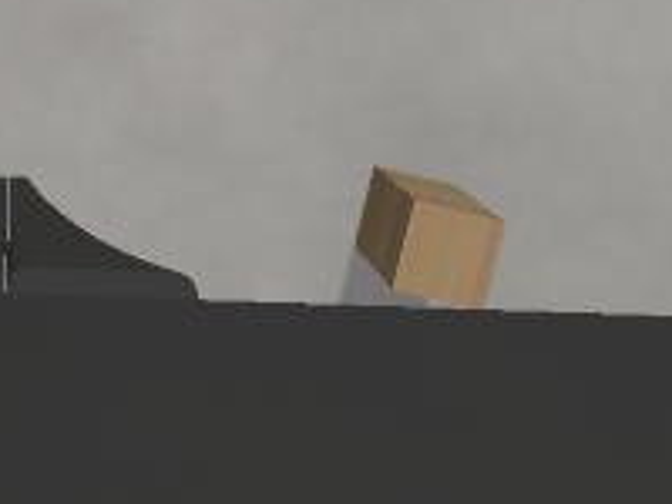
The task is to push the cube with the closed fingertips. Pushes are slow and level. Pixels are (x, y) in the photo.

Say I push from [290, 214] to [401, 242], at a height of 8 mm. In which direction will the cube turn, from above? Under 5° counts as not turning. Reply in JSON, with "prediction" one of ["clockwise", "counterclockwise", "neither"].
{"prediction": "counterclockwise"}
